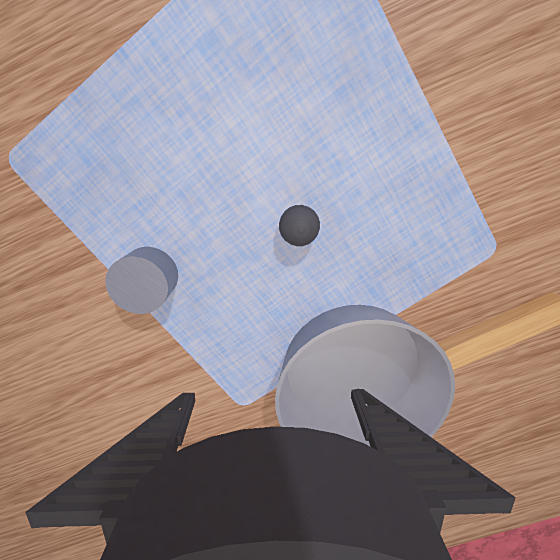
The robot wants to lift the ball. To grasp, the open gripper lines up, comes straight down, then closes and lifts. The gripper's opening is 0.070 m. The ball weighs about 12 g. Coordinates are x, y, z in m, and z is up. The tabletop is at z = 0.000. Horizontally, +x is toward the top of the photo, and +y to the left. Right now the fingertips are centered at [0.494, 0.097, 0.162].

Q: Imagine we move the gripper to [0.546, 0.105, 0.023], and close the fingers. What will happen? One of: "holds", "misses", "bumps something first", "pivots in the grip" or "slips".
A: bumps something first

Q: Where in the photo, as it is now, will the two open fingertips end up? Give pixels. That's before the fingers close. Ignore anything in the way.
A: [218, 224] and [306, 223]

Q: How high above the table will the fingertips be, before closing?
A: 0.023 m
